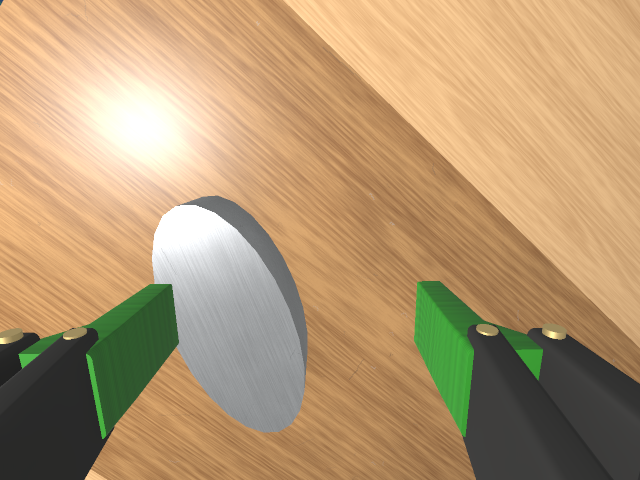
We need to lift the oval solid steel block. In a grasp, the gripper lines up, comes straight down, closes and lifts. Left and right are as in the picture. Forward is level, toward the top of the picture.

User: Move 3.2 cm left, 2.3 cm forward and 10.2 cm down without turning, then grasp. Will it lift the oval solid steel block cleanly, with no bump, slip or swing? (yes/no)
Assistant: no
